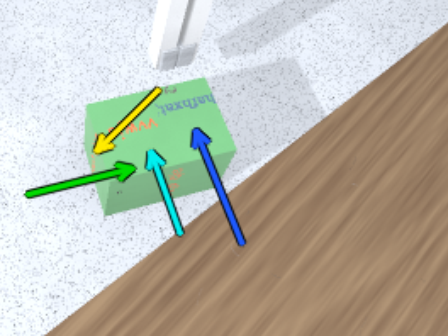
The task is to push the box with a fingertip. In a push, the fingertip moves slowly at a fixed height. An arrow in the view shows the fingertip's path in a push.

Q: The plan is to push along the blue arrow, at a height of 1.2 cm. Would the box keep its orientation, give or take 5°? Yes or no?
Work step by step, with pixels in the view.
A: The push goes from (241, 242) to (196, 131).
In the view, it goes mostly up.
The center of mass is at (153, 147). Projected to the push's height, it's at (150, 158).
The push's line passes right of the center of mass.
Pushing up, right of the center of mass, turns it counterclockwise.
Answer: No
